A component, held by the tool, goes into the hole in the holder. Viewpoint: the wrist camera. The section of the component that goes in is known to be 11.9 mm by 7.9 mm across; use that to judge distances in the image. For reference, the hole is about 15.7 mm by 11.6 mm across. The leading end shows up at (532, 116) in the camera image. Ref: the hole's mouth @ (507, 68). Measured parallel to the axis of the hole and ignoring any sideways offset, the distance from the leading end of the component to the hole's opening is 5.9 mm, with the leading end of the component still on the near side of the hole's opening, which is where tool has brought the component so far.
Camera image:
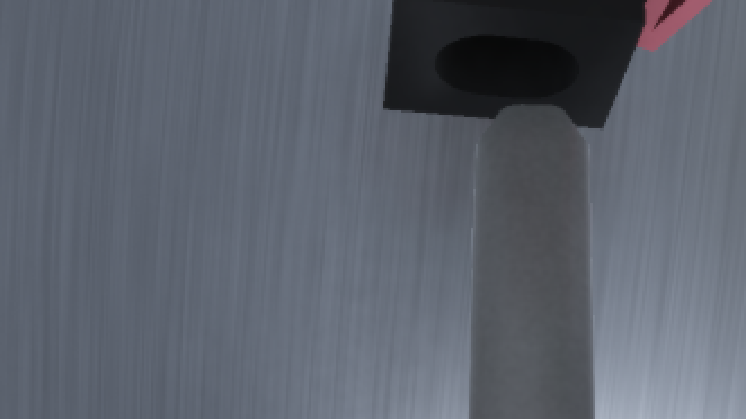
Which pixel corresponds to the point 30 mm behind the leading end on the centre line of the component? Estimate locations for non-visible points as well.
(531, 387)

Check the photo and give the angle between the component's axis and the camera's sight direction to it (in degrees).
58.9°

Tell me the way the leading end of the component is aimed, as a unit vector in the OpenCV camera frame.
[-0.01, -0.87, 0.49]

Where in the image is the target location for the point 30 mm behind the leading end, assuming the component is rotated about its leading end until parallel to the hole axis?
(530, 386)

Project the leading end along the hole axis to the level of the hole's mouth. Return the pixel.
(533, 69)

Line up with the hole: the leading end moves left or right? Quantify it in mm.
left, 3 mm

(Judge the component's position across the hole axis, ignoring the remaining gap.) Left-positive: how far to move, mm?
3 mm

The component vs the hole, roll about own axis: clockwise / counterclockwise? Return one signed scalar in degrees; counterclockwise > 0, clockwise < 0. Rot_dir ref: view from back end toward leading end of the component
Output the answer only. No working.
+8.4

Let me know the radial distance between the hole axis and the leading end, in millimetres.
3 mm
